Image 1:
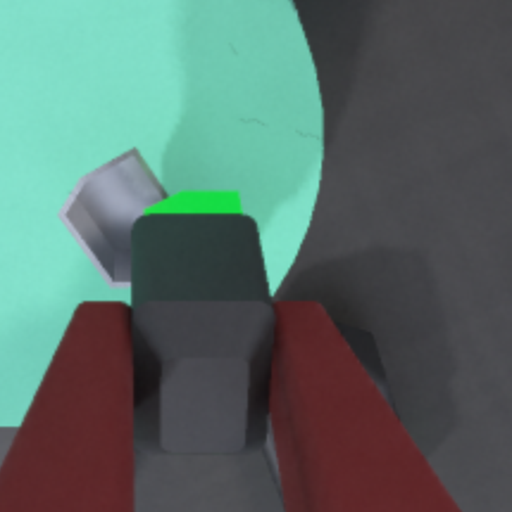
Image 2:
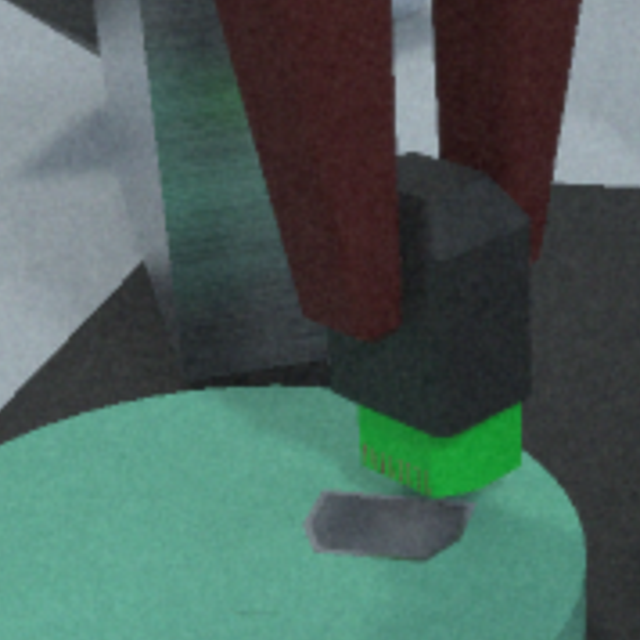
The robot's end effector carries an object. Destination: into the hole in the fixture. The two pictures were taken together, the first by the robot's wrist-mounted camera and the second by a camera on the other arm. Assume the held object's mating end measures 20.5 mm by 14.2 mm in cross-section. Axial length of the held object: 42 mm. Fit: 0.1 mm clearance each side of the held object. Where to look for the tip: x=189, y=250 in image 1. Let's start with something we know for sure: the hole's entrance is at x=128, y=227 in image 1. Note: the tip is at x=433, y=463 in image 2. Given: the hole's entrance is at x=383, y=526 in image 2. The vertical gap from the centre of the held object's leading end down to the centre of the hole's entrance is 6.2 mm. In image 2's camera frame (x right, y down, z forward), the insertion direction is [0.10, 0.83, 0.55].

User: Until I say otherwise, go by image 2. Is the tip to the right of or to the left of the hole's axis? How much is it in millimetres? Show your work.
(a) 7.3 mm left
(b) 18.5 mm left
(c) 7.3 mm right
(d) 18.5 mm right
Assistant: Tip at x=433, y=463, hole at x=383, y=526
Gap along the axis ≈ 6.2 mm
Pushed straight in, it lands at x=434, y=501
Its miss has a component of 51.9 px to the right
Scale that way ≈ 7.11 px/mm
Offset = 51.9 / 7.11 = 7.3 mm
Answer: c
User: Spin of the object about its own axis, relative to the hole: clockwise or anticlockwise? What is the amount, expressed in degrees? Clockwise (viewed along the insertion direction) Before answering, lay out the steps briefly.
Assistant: Across its tip, its midline runs from x=396, y=482 to x=468, y=444
Matched to the hole, that would run from x=421, y=488 to x=444, y=439
So it's rolled about 32° clockwise
Answer: 32 deg clockwise
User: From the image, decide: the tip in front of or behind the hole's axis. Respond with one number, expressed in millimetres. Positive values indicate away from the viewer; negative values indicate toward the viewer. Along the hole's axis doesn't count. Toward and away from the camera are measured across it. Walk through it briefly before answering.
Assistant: Image 2: tip at x=433, y=463, hole at x=383, y=526
Image 1: tip at x=189, y=250, hole at x=128, y=227
Let g be the gap along the axis, d the offset away from image 2's camera, and s the offset to the right in image 2
s ≈ 7.3 mm
In image 2 it looks 8.3 mm out along the axis: 0.85 g + 0.52 d - 0.01 s = 8.3
In image 1 it looks 3.6 mm out along the axis: 0.47 g - 0.64 d + 0.61 s = 3.6
Solving: g = 6.2 mm, d = 5.9 mm
Answer: +5.9
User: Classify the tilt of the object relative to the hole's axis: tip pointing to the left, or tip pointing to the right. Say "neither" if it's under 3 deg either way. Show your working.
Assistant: Tip at x=433, y=463
30 mm back along its center line: x=423, y=263
If it were straight, that would be at x=425, y=263
The difference has a component of 1.6 px to the left
At about 7.64 px/mm, that's 1.6 / 7.64 = 0.2 mm
Its rear end leans asin(0.2 / 30) = 0° that way
Answer: neither
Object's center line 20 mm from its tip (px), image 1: x=195, y=316
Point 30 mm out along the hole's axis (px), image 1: x=129, y=328
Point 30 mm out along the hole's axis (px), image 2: x=372, y=330
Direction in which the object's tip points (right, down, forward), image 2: [0.10, 0.83, 0.55]
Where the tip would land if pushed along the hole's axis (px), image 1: x=187, y=231
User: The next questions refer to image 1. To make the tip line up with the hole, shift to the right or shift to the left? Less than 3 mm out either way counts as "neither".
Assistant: Left
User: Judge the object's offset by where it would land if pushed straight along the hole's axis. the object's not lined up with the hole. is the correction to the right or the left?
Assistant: to the left
